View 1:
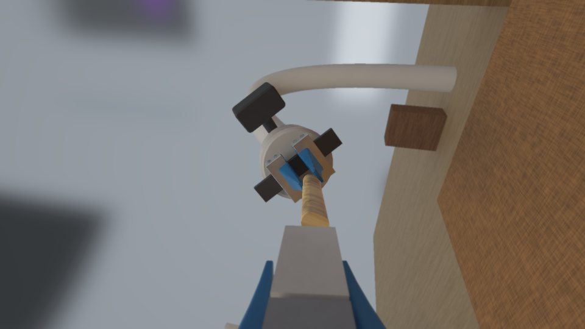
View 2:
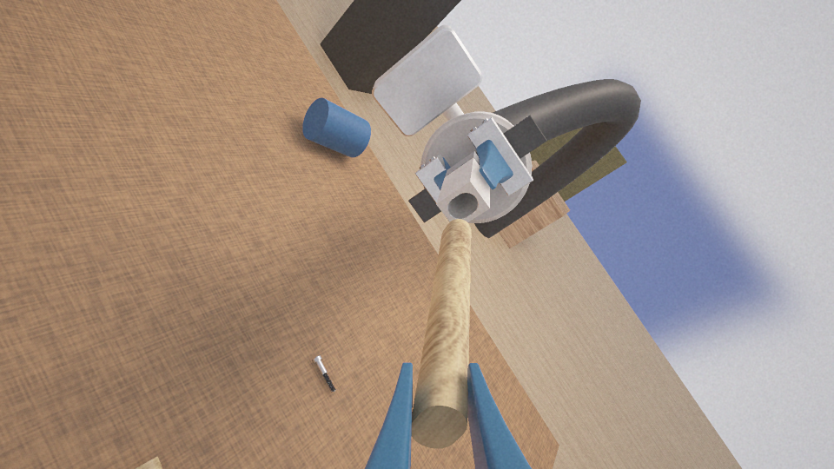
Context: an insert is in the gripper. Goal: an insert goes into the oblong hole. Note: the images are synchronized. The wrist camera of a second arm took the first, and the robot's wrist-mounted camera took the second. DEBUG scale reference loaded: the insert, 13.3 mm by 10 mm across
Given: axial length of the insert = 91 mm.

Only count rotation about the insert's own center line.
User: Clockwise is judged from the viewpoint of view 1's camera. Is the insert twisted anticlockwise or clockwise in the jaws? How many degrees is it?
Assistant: 30° anticlockwise

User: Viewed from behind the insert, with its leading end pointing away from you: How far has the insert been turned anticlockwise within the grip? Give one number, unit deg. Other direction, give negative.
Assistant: -30

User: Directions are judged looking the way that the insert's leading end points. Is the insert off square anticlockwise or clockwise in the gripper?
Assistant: Clockwise

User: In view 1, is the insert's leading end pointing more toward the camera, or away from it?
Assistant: Toward

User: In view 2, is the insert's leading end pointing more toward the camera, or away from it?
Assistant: Away

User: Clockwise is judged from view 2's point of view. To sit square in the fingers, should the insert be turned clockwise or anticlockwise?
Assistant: Anticlockwise
